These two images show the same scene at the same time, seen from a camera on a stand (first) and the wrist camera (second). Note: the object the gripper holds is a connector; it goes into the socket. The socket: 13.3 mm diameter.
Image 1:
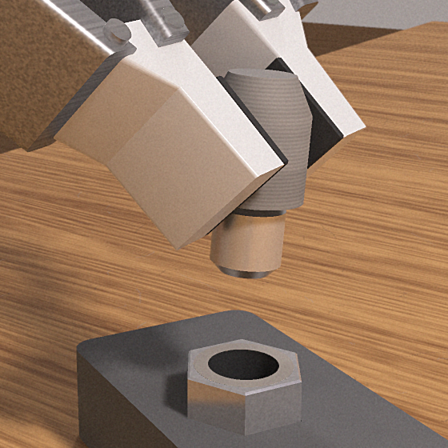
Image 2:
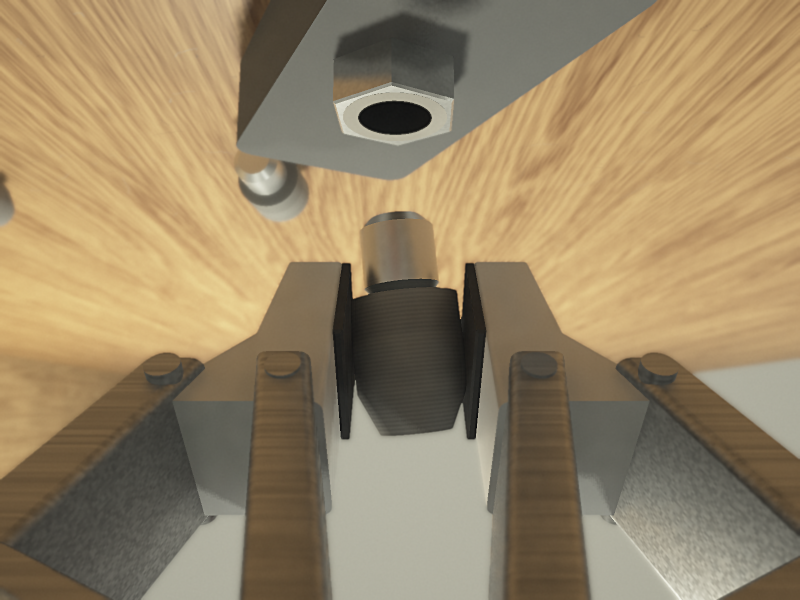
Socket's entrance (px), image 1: (243, 364)
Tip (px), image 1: (244, 270)
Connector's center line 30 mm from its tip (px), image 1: (259, 110)
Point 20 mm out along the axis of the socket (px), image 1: (244, 264)
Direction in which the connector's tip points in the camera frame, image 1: [-0.06, 0.98, 0.20]
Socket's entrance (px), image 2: (395, 118)
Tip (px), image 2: (394, 218)
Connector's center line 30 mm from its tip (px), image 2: (412, 391)
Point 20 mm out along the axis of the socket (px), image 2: (394, 225)
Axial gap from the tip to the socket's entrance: 19 mm
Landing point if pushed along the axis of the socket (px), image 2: (395, 118)
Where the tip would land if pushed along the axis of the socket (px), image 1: (243, 364)
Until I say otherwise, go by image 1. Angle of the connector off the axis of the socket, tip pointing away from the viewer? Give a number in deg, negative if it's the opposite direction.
-3.9
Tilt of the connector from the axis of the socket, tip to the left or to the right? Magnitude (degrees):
Left, 4.7°
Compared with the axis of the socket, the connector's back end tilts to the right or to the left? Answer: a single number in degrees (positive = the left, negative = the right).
-4.7
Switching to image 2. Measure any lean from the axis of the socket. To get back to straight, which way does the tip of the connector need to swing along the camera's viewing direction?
Away from the camera
